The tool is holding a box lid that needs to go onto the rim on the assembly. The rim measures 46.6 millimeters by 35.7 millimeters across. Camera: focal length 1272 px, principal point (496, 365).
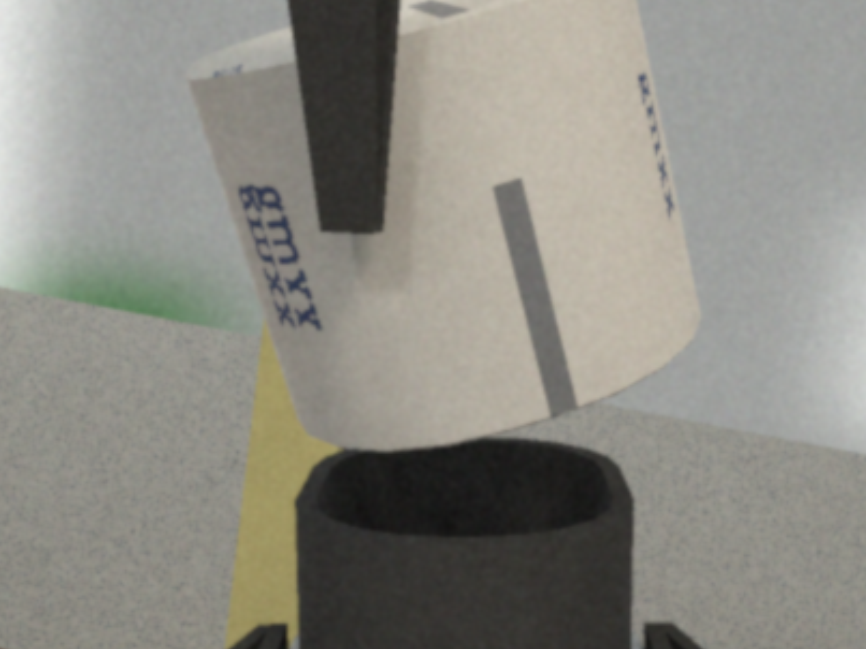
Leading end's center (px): (485, 339)
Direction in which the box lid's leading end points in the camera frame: [0.24, 0.91, 0.34]

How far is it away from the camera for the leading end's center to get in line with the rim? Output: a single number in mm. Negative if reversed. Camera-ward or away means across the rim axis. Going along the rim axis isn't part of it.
7.7
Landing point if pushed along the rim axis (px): (485, 500)

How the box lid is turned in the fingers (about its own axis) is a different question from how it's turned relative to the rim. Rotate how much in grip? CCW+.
-20°

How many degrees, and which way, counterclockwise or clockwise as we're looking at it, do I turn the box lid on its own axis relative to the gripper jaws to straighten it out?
20 degrees clockwise

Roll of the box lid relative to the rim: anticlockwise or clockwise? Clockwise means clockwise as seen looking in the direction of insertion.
Anticlockwise

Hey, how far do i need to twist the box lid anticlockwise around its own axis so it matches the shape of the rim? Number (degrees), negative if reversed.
-8
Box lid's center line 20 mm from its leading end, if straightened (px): (485, 141)
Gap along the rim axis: 17.1 mm

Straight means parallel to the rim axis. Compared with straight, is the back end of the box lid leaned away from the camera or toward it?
Toward the camera

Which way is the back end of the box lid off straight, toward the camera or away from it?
Toward the camera, by 11°.
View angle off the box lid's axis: 72°

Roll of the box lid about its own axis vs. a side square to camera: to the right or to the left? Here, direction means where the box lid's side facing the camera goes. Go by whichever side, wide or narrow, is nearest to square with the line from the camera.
Right
